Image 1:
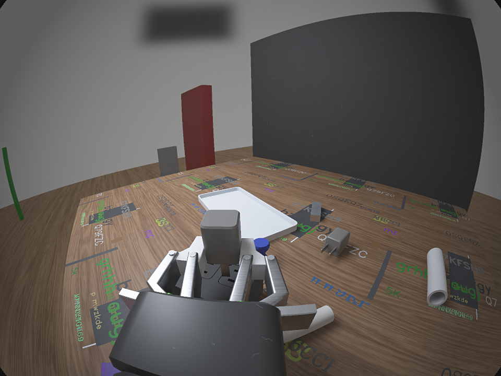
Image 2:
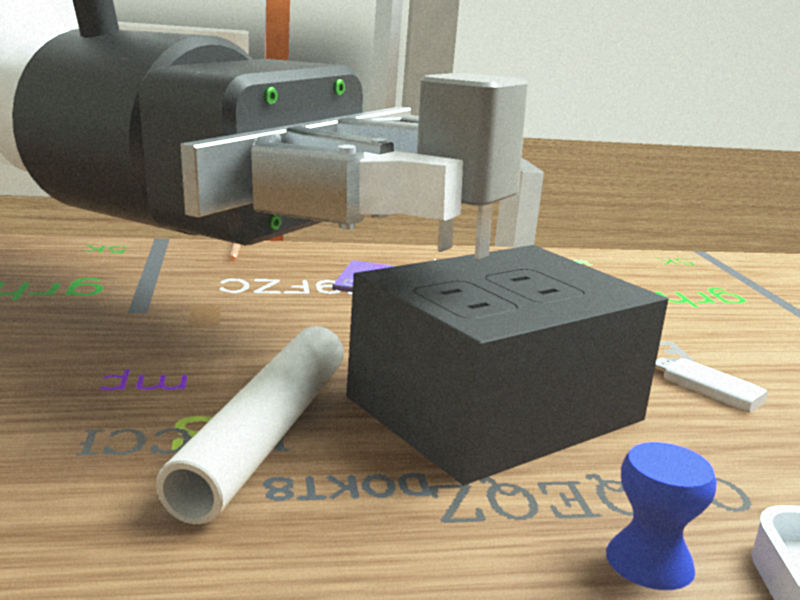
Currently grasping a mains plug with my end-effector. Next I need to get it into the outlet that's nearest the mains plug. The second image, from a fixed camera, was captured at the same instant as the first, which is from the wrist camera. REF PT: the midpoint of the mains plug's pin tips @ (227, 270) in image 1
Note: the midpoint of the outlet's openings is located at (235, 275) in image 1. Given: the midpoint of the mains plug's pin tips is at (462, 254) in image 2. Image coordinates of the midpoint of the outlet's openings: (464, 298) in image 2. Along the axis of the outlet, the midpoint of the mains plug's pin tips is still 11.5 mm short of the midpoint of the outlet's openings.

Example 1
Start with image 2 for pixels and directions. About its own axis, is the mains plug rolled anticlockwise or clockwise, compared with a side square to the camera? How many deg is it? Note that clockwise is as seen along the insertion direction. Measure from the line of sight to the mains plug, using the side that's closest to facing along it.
Clockwise, 29 deg
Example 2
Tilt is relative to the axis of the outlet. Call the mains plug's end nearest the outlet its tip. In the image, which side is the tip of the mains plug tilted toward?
Right
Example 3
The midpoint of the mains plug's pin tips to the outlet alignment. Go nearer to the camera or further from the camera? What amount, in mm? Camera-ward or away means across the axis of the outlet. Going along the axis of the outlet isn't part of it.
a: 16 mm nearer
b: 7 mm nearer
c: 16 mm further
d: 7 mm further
b
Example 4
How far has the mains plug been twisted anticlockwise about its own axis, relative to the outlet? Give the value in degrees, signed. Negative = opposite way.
20
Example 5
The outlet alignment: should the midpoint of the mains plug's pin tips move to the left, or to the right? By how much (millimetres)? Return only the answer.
Right, 2 mm
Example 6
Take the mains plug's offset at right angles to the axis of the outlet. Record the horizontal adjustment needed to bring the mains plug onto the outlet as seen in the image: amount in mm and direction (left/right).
2 mm right
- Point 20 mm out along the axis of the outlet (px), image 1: (233, 259)
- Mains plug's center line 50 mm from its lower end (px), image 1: (220, 219)
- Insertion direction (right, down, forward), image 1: [0.02, 0.94, 0.34]
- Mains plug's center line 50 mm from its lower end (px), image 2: (474, 83)
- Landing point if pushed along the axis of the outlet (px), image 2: (459, 289)
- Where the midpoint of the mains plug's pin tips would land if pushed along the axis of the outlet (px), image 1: (228, 279)
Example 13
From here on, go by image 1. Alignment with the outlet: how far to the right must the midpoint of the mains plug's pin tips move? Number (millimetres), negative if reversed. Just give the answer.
6
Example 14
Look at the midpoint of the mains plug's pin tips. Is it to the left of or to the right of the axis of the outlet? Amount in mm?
Left, 6 mm
